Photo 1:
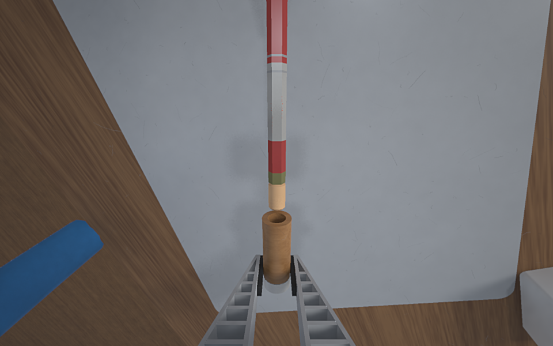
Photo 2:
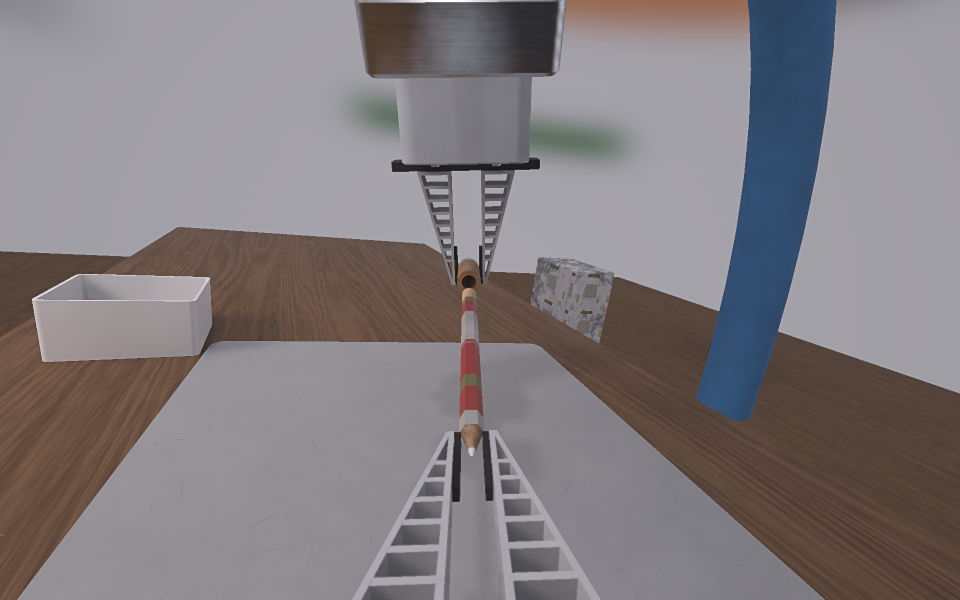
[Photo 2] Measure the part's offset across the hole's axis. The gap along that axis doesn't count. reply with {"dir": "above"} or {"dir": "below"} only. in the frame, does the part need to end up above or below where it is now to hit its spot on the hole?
{"dir": "above"}
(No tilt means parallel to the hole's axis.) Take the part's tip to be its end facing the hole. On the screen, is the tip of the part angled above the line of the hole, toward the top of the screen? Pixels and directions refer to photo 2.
Yes
